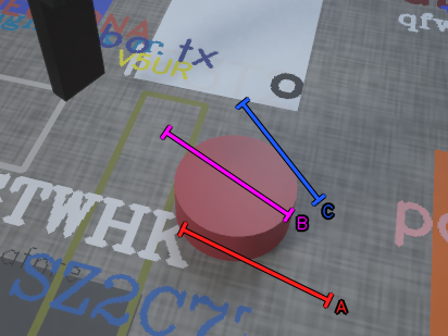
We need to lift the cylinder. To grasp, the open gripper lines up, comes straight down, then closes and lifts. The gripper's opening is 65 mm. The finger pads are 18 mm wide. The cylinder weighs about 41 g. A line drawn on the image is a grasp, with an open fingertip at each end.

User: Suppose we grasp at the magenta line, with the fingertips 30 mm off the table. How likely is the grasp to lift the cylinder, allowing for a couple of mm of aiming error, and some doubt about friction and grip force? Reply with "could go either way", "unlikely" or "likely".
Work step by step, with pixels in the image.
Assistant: Open fingertips: (166, 132) and (288, 215)
Way in: clear.
Between the pads: nothing. They close 8 mm short of it.
Answer: unlikely
